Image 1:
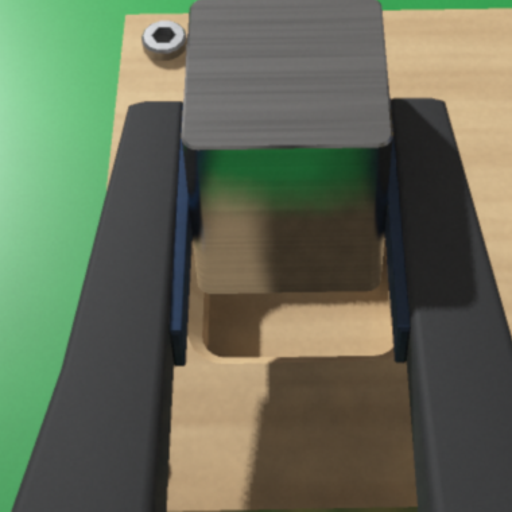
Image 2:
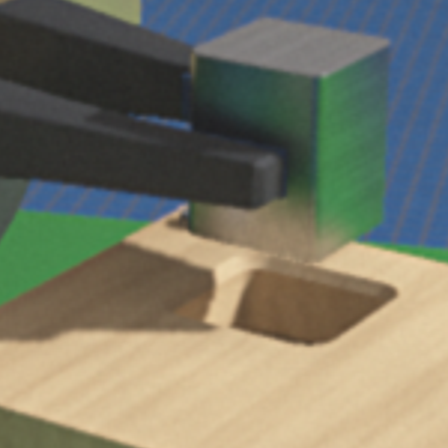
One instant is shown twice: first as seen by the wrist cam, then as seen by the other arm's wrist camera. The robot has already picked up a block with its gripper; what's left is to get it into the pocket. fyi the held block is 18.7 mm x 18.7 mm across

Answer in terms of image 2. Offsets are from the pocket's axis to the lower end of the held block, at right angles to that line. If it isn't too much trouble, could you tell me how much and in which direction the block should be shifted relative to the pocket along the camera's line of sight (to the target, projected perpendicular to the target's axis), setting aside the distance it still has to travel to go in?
0.9 mm toward the camera
